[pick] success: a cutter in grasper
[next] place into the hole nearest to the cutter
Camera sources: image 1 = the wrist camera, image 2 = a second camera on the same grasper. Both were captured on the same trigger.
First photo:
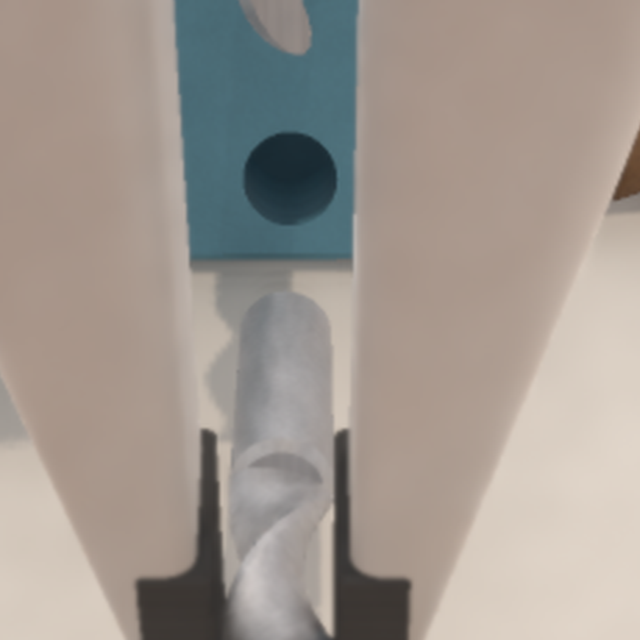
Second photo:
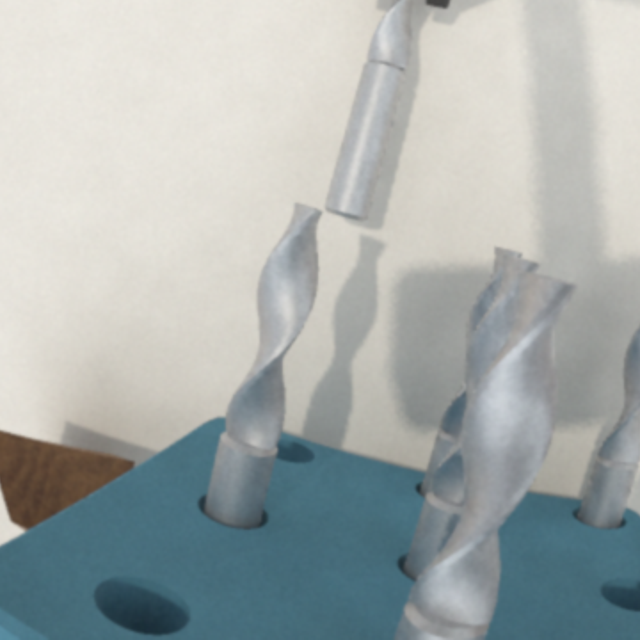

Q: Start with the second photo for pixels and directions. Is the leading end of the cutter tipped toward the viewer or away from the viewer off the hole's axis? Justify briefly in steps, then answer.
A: Leading end at (344, 217)
50 mm back along its center line: (401, 11)
If it were straight, that would be at (399, 9)
The difference has a component of 2.2 px away from the viewer
At about 1.22 px/mm, that's 2.2 / 1.22 = 1.8 mm
Its tail end leans asin(1.8 / 50) = 2° that way, so its leading end points toward the viewer
Answer: toward
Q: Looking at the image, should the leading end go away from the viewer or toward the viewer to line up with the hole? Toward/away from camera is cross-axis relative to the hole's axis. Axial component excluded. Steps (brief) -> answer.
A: The second photo: leading end at (344, 217), hole at (287, 450)
The first photo: leading end at (285, 330), hole at (290, 179)
Let g be the gap along the axis, d the offset away from the second photo's camera, and s the offset to the right in the second photo
s ≈ -0.4 mm
In the second photo it looks 53.1 mm out along the axis: 0.92 g + 0.4 d = 53.1
In the first photo it looks 16.1 mm out along the axis: 0.31 g + 0.93 d + 0.21 s = 16.1
Solving: g = 58.7 mm, d = -2.1 mm
Answer: away
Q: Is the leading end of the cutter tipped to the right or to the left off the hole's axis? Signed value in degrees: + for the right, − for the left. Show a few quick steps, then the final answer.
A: Leading end at (344, 217)
50 mm back along its center line: (401, 11)
If it were straight, that would be at (399, 9)
The difference has a component of 1.7 px to the right
At about 4.2 px/mm, that's 1.7 / 4.2 = 0.4 mm
Its tail end leans asin(0.4 / 50) = 0° that way
Answer: 0
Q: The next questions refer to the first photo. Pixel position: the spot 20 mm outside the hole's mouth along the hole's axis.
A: (288, 229)
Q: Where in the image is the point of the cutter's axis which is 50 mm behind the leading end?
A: (279, 565)
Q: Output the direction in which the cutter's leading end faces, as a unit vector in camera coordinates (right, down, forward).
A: [0.00, -0.60, 0.80]
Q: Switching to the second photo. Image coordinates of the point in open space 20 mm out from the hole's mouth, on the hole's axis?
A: (306, 376)
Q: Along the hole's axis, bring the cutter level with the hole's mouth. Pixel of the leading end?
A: (284, 453)
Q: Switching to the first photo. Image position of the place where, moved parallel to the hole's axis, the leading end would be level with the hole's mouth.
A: (290, 163)
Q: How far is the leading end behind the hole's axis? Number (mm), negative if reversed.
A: -2.2
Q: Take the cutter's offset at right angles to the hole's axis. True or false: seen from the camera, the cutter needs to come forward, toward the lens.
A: False
